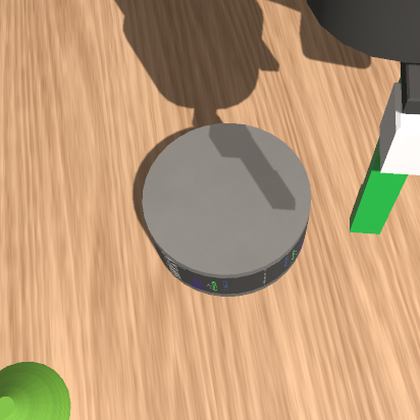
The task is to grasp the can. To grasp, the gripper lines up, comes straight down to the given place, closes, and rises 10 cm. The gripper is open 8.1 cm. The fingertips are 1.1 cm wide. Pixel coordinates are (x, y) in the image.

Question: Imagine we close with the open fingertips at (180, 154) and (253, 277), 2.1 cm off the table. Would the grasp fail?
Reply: Yes
